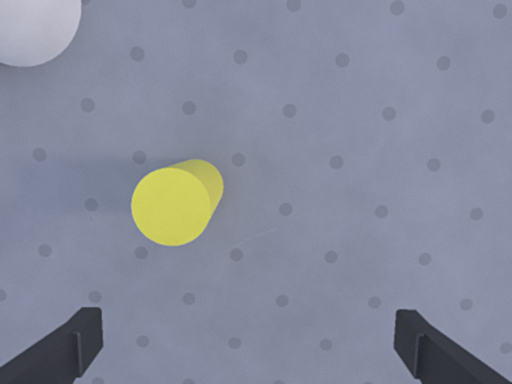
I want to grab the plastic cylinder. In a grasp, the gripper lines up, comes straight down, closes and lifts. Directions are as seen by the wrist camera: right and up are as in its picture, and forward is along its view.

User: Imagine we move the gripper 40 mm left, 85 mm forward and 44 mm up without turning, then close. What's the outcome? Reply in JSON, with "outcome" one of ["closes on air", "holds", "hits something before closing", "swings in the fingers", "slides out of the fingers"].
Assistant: {"outcome": "holds"}

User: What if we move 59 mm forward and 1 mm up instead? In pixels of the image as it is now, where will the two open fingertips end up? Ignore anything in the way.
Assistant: [154, 280] and [348, 281]

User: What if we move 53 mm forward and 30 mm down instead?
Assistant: [150, 349] and [351, 350]

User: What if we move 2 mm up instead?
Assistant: [103, 321] and [394, 323]

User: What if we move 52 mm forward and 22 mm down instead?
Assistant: [149, 333] and [352, 334]

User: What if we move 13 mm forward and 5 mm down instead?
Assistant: [118, 326] and [380, 328]

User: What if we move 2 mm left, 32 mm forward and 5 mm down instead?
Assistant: [131, 311] and [360, 312]
